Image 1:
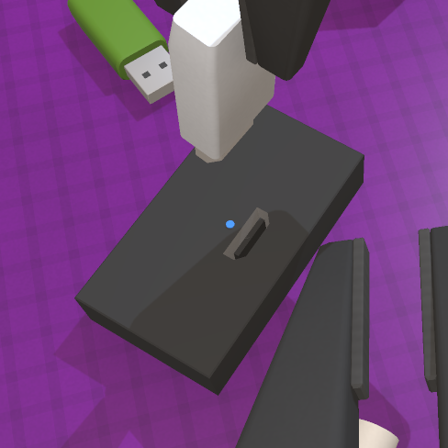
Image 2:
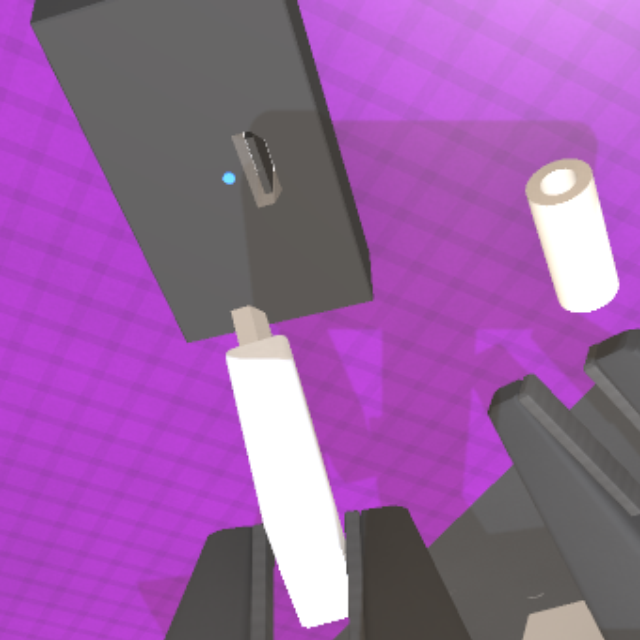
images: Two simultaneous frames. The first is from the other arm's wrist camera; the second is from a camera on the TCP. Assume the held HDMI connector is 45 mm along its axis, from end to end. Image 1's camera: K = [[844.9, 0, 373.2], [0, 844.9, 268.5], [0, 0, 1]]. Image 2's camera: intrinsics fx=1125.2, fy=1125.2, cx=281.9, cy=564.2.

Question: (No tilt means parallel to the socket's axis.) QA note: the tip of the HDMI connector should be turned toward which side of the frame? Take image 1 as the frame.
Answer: Right

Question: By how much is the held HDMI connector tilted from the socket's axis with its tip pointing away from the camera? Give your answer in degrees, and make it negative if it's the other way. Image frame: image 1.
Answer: 9

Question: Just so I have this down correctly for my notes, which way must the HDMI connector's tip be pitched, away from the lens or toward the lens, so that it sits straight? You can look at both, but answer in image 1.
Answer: Toward

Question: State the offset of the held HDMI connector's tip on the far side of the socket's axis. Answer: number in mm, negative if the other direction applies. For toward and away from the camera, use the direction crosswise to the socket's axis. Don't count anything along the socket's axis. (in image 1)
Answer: 0.5

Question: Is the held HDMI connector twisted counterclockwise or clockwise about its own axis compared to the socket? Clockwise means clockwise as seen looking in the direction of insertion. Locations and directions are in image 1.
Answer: Clockwise

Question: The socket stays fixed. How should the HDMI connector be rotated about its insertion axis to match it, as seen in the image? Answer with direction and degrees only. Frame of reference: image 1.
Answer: counterclockwise 4 degrees
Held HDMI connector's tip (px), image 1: [228, 136]
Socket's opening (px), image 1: [248, 235]
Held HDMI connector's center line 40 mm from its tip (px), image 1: [226, 17]
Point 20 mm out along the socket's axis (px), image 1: [239, 193]
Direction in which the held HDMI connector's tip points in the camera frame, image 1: [-0.16, 0.29, 0.94]
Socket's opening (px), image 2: [259, 169]
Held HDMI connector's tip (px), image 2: [257, 340]
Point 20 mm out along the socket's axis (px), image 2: [259, 247]
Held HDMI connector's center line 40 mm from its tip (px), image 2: [313, 558]
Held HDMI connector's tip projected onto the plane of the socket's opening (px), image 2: [258, 165]
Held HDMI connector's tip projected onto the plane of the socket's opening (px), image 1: [250, 232]
